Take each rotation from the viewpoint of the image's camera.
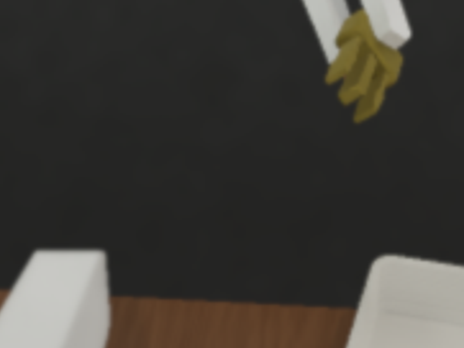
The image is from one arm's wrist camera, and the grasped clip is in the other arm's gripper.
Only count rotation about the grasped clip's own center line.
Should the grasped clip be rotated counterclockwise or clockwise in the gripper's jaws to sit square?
Counterclockwise
